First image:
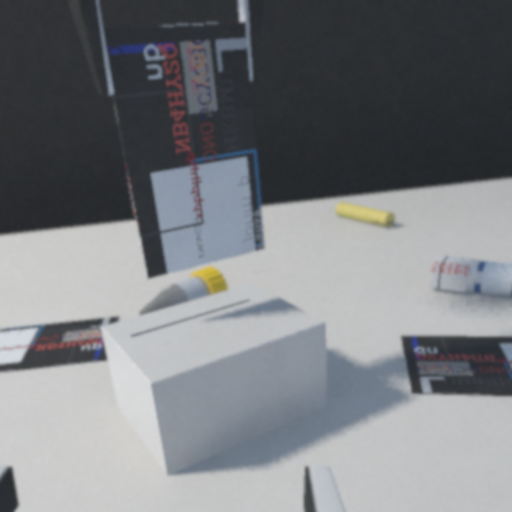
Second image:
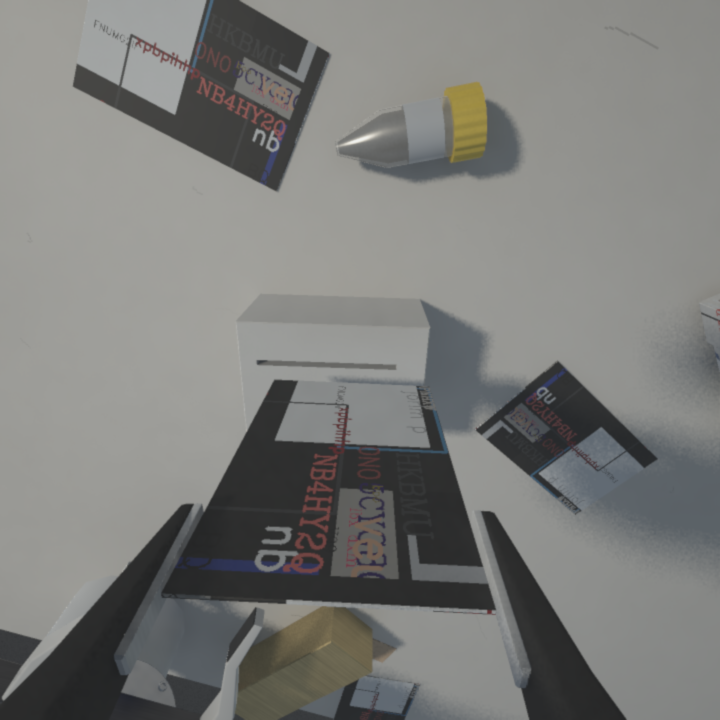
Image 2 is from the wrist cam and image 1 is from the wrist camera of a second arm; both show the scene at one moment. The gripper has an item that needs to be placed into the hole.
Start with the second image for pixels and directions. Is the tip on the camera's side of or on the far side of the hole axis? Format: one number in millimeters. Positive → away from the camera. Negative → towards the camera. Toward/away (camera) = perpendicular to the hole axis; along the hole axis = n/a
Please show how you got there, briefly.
The second image: tip at (351, 383), hole at (326, 364)
The first image: tip at (208, 263), hole at (193, 317)
Let g be the gap along the axis, d the offset away from the second image's camera, and s the offset to the right in the second image
s ≈ 10.3 mm
In the second image it looks 4.4 mm out along the axis: 0.43 g + 0.9 d - 0.06 s = 4.4
In the first image it looks 21.3 mm out along the axis: 0.91 g - 0.4 d + 0.11 s = 21.3
Solving: g = 20.3 mm, d = -4.1 mm
Answer: -4.1

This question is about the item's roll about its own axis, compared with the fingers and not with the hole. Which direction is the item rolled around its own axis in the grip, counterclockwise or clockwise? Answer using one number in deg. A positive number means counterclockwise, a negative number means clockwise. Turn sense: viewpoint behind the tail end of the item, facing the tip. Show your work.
Across its tip, its midline runs from (278, 380) to (425, 387)
Square in the fingers, that would run from (278, 382) to (425, 385)
So it's rolled about 2° clockwise
Answer: -2

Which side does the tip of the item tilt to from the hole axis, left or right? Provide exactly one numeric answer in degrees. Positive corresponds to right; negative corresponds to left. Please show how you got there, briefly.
Tip at (351, 383)
50 mm back along its center line: (342, 470)
If it were straight, that would be at (342, 478)
The difference has a component of 1.7 px left
At about 4.16 px/mm, that's 1.7 / 4.16 = 0.4 mm
Its tail end leans asin(0.4 / 50) = 0° that way
Answer: 0

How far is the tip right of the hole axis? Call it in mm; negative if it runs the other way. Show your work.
Tip at (351, 383), hole at (326, 364)
Gap along the axis ≈ 20.5 mm
Pushed straight in, it lands at (353, 360)
Its miss has a component of 26.2 px right
Scale that way ≈ 2.54 px/mm
Offset = 26.2 / 2.54 = 10.3 mm
Answer: 10.3

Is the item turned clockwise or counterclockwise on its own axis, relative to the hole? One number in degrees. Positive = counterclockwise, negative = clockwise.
-1

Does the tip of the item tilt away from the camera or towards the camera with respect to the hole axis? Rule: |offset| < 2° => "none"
Away

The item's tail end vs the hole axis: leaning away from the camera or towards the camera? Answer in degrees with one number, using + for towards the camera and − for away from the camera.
3

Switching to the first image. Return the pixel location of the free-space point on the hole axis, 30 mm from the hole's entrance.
(184, 248)

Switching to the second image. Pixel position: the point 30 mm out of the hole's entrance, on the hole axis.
(317, 402)

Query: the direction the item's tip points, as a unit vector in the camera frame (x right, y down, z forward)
[0.03, -0.36, 0.93]

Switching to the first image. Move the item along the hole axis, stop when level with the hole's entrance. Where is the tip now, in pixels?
(213, 308)

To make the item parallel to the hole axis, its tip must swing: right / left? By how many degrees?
1° left

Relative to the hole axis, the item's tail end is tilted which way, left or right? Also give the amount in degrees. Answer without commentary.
1° left
